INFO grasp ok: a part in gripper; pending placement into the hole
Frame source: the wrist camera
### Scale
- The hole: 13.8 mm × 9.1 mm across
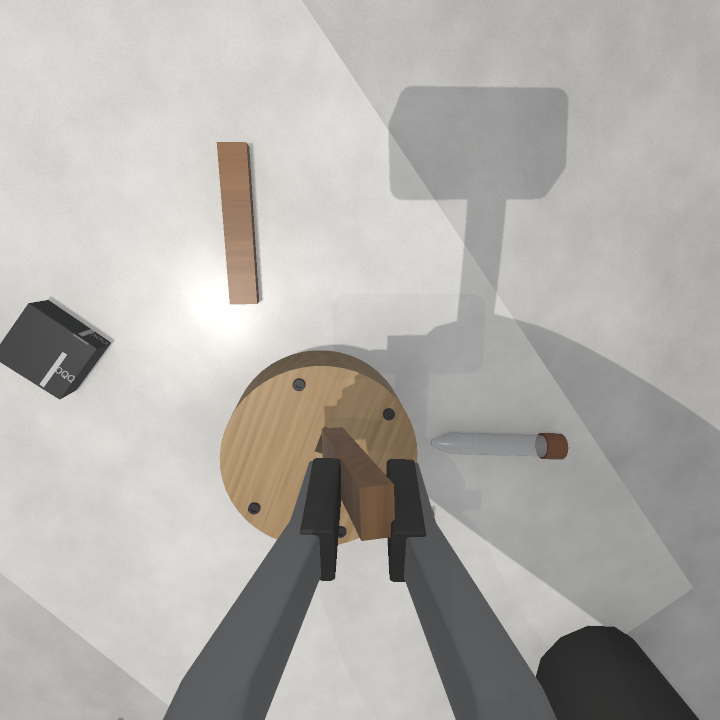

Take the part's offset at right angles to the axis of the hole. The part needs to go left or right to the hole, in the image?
Left
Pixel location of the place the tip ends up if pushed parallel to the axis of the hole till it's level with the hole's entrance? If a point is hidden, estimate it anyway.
(330, 418)
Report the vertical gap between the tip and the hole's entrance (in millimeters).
30
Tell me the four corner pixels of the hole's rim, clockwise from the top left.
(323, 426), (341, 432), (331, 456), (314, 451)
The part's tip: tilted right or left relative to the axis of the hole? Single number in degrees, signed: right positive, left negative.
-7
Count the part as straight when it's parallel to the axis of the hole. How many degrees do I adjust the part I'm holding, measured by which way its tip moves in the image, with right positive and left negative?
7°
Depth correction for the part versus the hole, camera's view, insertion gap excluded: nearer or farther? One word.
farther
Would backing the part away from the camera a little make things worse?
No
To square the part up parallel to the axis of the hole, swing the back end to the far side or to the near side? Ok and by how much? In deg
11° to the far side
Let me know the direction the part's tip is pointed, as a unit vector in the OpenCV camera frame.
[-0.21, -0.04, 0.98]
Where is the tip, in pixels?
(332, 443)
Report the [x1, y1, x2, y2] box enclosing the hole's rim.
[314, 426, 341, 456]
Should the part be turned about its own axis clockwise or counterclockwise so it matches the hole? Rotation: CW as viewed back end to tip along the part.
clockwise
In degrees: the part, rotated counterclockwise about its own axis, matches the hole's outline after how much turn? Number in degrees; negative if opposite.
-21
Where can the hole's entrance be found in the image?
(327, 441)
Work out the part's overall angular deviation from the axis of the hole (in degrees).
13
